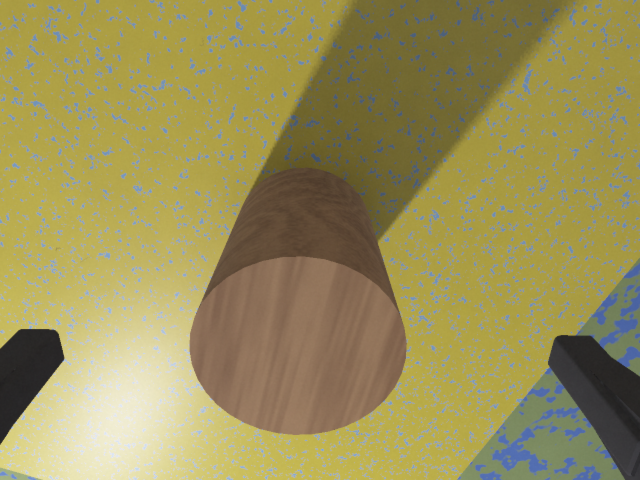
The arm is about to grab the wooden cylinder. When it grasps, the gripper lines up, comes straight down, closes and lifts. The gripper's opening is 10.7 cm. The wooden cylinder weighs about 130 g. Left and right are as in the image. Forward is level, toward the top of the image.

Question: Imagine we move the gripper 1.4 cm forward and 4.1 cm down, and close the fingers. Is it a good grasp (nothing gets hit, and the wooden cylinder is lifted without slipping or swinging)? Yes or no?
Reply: No

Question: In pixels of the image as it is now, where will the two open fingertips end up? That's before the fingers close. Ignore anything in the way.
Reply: (121, 218) and (491, 224)

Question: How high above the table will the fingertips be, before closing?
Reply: 5.7 cm

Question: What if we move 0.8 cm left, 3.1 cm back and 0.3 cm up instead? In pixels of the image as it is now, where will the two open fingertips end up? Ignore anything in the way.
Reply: (49, 461) and (496, 463)
